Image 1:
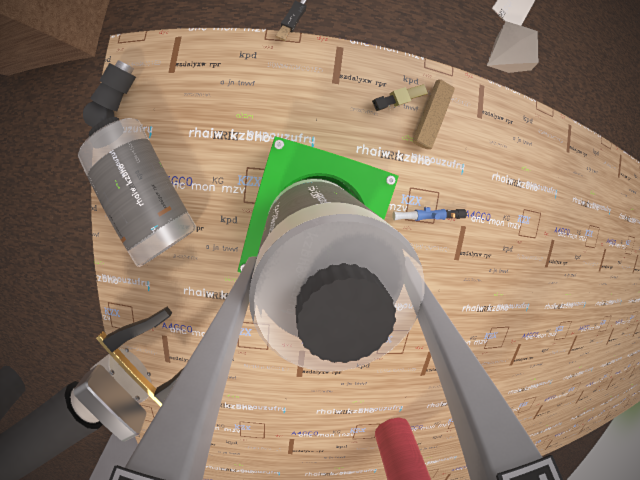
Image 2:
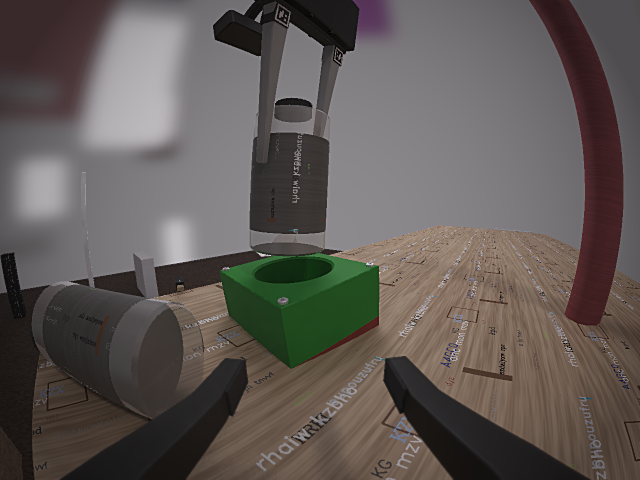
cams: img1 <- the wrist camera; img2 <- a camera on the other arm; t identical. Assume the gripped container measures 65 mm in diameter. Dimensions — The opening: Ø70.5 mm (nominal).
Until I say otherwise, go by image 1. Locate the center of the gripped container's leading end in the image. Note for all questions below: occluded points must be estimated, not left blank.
(313, 225)
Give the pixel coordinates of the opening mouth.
(319, 222)
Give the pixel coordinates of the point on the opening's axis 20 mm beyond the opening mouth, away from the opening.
(318, 226)
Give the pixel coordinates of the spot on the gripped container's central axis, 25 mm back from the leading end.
(316, 234)
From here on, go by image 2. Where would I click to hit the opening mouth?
(292, 267)
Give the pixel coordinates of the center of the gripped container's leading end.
(287, 248)
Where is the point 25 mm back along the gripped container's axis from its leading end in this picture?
(287, 219)
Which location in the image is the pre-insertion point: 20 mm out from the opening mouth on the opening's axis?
(290, 246)
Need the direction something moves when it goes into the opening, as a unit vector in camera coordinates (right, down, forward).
[0.08, 0.98, 0.21]
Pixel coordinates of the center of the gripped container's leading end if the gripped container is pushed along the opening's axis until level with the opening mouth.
(289, 269)
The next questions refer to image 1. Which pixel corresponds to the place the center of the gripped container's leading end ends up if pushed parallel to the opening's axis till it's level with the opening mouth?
(313, 220)
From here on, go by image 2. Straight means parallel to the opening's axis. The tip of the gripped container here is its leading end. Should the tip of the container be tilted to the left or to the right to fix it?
The tip should be tilted to the right.
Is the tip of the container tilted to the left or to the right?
The tip is tilted to the left.
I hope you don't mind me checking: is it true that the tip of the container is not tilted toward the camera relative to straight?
No
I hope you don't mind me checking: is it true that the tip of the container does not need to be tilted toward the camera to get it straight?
Yes
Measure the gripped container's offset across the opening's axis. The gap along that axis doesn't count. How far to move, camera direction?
2.4 mm away from the camera.
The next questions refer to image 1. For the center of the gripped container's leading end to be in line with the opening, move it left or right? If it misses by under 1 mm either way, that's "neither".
right
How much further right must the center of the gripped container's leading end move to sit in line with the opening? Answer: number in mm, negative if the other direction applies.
3.9
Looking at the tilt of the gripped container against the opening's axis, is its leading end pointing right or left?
left
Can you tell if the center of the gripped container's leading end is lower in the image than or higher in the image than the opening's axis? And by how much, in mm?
1.0 mm higher
